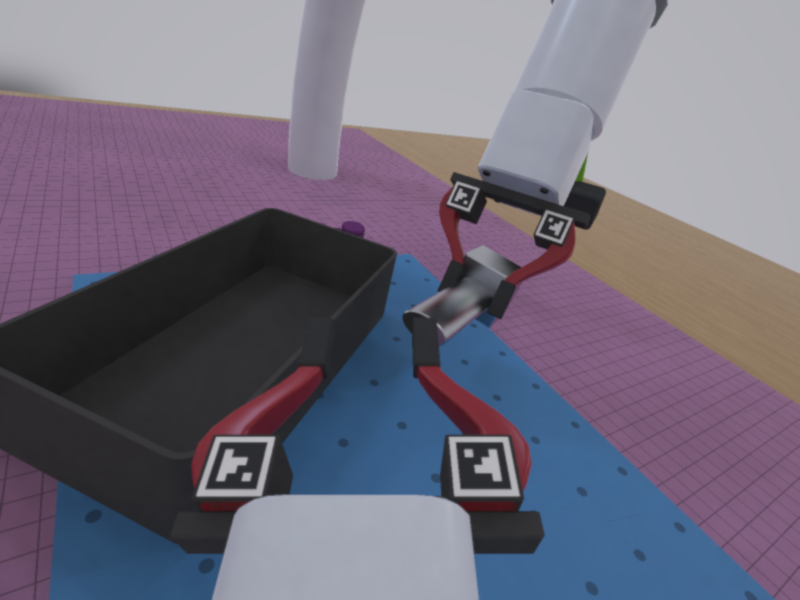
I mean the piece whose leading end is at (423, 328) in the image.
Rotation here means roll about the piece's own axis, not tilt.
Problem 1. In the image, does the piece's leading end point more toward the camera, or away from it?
Toward

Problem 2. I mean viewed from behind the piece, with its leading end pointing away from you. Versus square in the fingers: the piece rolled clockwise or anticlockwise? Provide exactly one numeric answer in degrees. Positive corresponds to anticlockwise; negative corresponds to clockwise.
+9
